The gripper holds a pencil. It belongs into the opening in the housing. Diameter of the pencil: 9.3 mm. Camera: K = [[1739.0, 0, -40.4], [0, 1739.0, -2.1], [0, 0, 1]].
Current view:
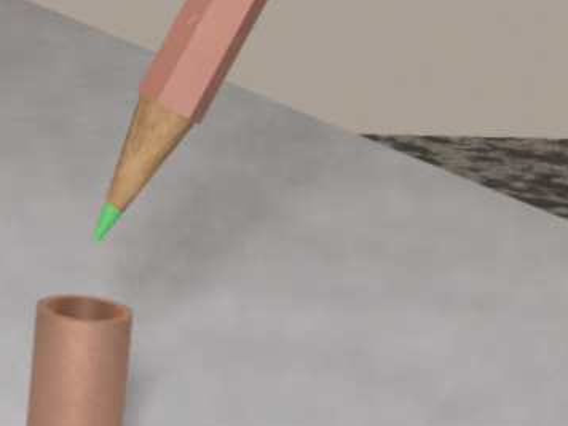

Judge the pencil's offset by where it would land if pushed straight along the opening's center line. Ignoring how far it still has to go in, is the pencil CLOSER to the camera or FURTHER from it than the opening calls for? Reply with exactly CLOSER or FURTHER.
FURTHER
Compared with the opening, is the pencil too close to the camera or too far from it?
Too far
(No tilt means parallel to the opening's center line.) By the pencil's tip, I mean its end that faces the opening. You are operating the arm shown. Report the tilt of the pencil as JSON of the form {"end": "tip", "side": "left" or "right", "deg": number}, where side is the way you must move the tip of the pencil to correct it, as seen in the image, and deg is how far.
{"end": "tip", "side": "right", "deg": 23}
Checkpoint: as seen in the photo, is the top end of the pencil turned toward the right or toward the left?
right
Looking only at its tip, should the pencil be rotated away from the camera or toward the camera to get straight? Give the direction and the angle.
Away from the camera, 7°
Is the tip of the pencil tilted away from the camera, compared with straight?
No
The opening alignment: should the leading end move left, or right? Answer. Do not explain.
left
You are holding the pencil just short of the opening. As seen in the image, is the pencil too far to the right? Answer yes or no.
Yes
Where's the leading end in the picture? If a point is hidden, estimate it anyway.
(96, 239)
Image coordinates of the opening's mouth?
(84, 308)
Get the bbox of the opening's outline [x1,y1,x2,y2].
[46, 297, 122, 320]
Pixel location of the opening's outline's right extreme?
(122, 312)
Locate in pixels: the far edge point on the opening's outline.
(85, 298)
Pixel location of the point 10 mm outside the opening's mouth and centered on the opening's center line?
(91, 232)
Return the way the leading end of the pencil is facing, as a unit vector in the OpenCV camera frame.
[-0.48, 0.88, 0.02]
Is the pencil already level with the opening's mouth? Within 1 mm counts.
no
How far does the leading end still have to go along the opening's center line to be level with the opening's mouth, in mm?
8.4 mm
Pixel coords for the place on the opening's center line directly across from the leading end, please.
(90, 244)
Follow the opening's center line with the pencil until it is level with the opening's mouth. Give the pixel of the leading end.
(90, 303)
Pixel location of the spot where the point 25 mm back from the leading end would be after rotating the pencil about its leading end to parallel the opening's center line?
(113, 47)
